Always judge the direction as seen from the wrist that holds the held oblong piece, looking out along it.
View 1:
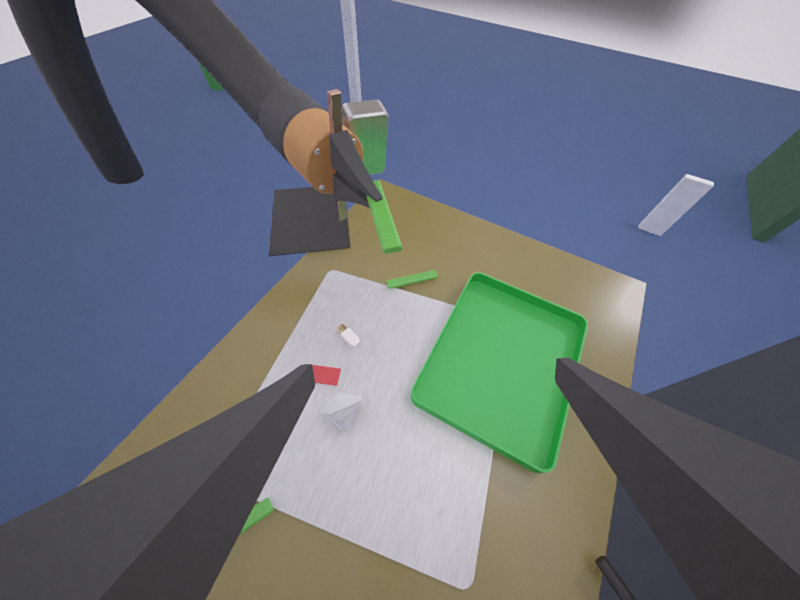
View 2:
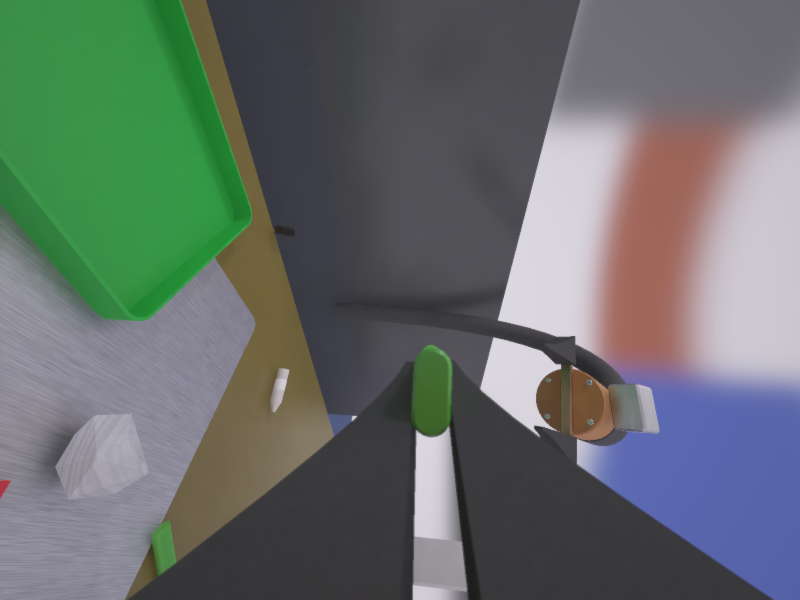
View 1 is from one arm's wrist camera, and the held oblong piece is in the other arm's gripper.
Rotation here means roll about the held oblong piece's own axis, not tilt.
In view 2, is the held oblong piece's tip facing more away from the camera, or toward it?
Away

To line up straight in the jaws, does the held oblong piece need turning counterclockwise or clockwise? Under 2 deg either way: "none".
Counterclockwise

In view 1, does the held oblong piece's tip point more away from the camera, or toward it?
Toward
